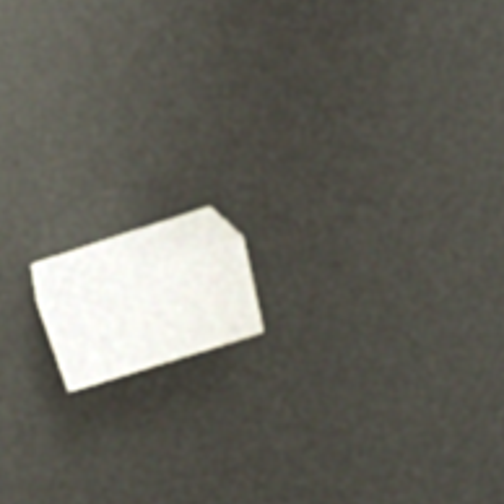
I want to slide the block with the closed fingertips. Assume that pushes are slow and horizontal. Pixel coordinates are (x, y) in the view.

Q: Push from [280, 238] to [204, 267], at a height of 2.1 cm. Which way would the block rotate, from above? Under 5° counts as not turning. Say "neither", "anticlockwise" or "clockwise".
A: neither
